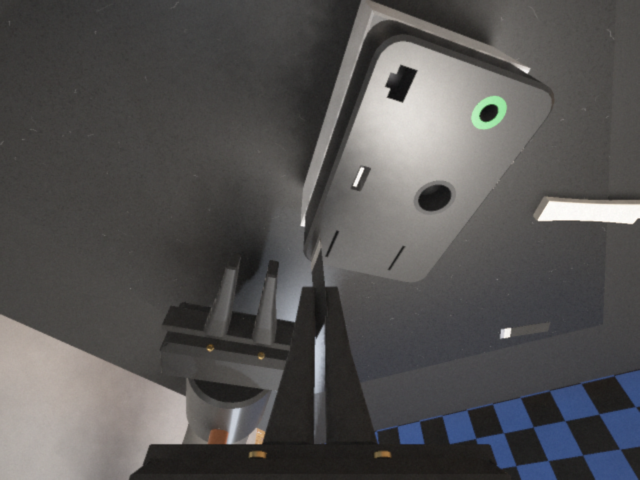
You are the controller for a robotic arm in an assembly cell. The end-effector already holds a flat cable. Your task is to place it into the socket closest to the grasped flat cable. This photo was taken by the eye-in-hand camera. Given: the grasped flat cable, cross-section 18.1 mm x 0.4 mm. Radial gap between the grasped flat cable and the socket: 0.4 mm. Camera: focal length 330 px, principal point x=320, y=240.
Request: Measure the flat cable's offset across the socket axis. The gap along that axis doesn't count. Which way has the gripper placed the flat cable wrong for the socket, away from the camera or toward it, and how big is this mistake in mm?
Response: Away from the camera, 1.5 mm.

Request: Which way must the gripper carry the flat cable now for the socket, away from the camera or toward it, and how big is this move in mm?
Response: Toward the camera, 1.5 mm.

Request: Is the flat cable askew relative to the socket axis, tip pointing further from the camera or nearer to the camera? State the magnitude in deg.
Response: 1.2° nearer

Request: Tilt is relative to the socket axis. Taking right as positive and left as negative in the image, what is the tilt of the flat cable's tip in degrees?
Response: -3.8°

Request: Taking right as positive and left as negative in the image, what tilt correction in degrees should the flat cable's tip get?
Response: 3.8°

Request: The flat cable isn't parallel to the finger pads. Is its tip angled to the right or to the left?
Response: left

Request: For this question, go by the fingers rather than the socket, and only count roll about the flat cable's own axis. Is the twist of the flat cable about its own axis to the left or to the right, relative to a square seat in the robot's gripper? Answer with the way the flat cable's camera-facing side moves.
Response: right

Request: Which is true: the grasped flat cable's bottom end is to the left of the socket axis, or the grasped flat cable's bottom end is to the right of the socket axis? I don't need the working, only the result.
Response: left
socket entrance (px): x=331, y=244
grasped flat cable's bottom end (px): x=315, y=246
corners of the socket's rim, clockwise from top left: x=336, y=230, x=338, y=231, x=327, y=256, x=325, y=256
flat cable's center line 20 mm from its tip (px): x=317, y=275
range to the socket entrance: 17.3 cm

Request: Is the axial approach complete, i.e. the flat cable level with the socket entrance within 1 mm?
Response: yes
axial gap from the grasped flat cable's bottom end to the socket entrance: 0.0002 m
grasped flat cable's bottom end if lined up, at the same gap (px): x=332, y=244
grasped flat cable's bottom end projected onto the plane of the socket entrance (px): x=315, y=246
